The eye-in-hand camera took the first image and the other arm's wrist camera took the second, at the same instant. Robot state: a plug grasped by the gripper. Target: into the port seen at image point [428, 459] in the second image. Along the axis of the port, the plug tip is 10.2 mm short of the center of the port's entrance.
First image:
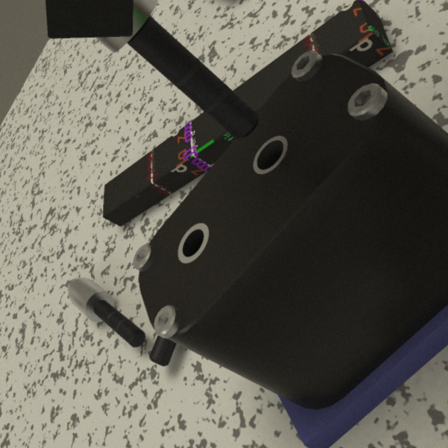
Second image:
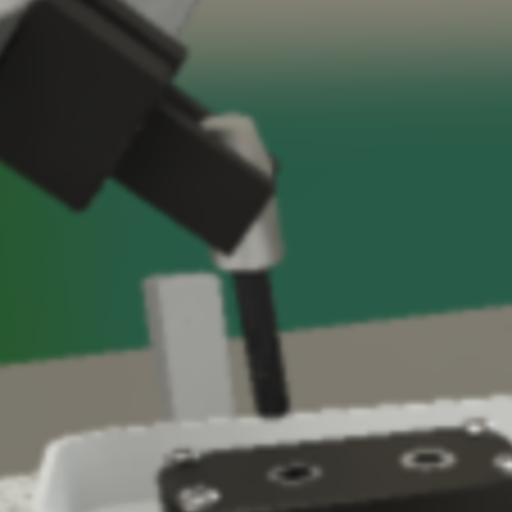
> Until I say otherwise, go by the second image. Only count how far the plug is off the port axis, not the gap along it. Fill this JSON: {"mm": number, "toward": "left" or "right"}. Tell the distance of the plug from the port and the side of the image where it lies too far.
{"mm": 28, "toward": "left"}

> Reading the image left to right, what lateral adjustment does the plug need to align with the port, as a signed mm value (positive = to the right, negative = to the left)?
+28 mm

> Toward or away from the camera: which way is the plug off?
Toward the camera

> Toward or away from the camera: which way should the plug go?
Away from the camera

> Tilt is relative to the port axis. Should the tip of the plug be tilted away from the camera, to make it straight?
No

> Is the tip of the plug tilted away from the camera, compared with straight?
Yes
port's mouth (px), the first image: (193, 243)
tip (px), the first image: (249, 128)
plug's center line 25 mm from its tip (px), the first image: (154, 44)
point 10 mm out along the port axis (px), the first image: (158, 222)
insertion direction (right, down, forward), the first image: [0.81, 0.47, 0.35]
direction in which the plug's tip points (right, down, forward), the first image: [0.76, 0.59, 0.26]
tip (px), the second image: (274, 415)
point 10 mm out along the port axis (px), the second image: (426, 408)
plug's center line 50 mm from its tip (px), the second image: (228, 139)
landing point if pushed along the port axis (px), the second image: (278, 468)
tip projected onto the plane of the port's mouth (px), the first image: (285, 154)
